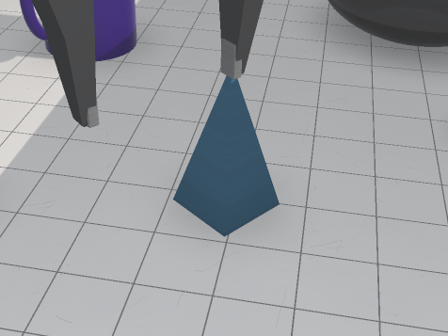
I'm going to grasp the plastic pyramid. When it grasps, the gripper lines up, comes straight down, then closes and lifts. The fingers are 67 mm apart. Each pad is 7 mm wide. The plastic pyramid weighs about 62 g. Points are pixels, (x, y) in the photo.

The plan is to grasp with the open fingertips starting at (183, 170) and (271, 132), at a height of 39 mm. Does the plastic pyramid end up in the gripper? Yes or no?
Yes
